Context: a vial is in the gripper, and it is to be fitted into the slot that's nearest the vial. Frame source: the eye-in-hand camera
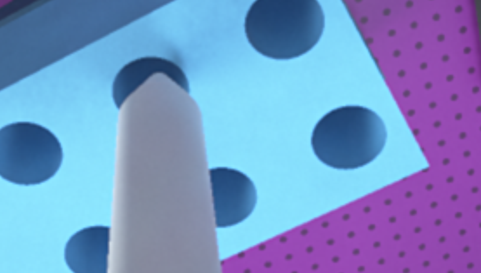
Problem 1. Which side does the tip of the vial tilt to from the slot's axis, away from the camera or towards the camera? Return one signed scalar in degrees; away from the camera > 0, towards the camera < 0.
0

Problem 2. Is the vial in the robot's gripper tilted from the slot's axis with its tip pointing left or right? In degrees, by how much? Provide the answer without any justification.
0°

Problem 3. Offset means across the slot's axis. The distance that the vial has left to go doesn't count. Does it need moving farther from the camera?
Yes.

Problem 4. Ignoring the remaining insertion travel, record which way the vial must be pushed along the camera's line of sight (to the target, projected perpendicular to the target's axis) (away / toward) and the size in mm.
Away, 3.8 mm

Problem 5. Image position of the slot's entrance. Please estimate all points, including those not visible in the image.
(150, 91)

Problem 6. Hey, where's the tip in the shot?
(159, 81)

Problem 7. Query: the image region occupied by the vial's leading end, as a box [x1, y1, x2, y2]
[149, 73, 168, 89]

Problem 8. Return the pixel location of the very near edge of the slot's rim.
(150, 56)

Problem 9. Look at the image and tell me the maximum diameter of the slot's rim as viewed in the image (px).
78

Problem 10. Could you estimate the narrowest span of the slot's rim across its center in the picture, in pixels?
68

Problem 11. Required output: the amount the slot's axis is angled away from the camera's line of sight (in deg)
32

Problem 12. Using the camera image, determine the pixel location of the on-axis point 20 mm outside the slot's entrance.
(151, 133)

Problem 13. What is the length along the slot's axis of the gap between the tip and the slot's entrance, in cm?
0.12

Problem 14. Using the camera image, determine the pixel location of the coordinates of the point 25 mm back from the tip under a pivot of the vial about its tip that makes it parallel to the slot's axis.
(160, 134)

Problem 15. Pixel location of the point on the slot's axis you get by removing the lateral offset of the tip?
(150, 93)

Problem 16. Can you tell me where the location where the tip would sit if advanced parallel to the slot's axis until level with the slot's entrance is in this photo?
(158, 79)
